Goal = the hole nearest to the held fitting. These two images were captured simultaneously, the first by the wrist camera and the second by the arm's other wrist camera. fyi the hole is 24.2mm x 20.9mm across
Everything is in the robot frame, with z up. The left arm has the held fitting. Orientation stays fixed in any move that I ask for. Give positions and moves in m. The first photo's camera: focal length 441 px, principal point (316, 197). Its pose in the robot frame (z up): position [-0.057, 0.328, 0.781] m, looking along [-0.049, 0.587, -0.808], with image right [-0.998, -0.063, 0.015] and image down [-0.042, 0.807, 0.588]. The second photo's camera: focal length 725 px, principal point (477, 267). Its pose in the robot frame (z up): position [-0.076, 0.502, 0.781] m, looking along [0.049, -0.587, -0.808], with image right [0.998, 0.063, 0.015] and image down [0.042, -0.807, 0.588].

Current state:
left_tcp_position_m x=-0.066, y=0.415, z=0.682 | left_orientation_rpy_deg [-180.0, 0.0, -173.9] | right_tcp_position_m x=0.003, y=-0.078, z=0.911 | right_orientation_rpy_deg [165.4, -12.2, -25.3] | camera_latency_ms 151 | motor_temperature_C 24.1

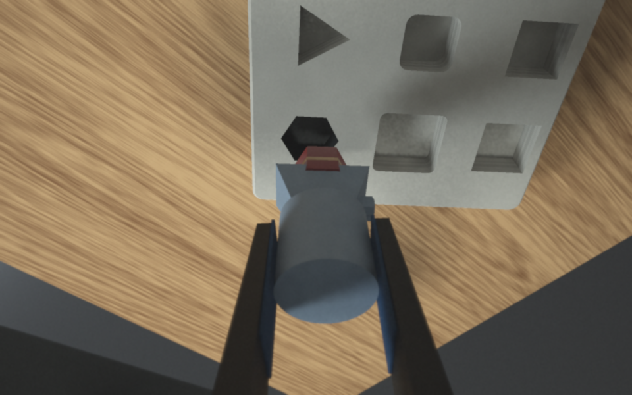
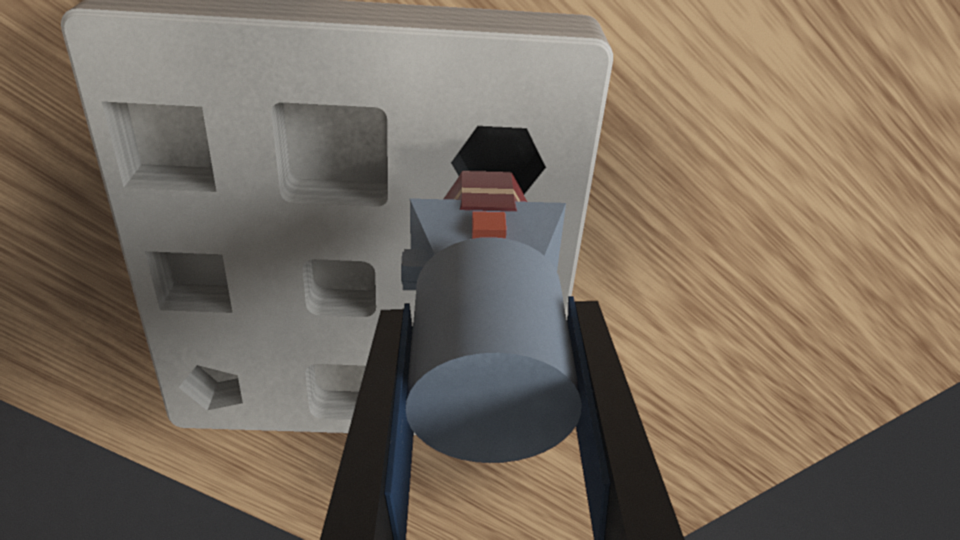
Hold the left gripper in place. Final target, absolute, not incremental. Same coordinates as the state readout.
x=-0.066, y=0.415, z=0.682
